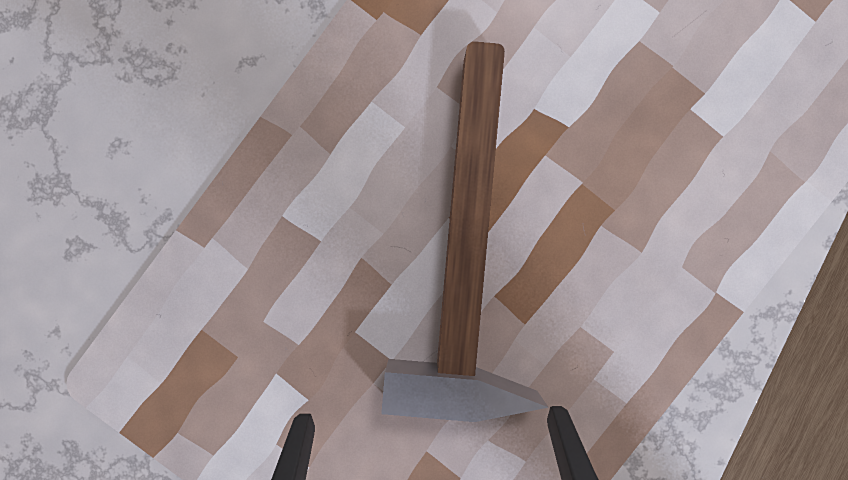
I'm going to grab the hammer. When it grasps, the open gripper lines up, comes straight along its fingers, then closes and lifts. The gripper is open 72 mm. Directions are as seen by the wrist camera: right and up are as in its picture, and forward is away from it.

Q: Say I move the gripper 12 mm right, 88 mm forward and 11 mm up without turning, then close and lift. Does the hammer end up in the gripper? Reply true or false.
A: true

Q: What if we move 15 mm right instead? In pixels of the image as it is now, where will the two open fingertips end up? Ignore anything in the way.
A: (362, 420) and (597, 413)
